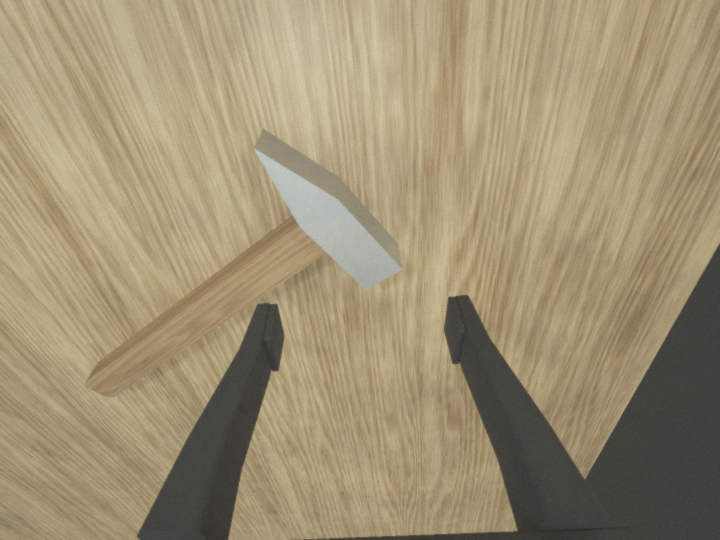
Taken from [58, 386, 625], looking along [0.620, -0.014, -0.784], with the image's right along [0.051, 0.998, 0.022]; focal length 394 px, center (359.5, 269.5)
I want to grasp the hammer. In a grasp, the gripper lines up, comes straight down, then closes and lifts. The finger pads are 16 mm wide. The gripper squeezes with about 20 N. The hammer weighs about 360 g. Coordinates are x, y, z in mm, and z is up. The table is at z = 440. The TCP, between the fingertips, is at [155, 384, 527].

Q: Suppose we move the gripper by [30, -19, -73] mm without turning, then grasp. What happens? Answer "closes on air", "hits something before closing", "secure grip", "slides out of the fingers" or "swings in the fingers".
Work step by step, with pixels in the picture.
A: Open fingertips: [273, 263] and [379, 258]
Their height above the table: 14 mm
Way in: a finger hits the hammer at [380, 257].
Answer: hits something before closing

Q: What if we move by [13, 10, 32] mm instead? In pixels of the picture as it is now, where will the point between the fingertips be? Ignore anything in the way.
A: [402, 418]

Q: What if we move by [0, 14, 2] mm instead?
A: [405, 318]
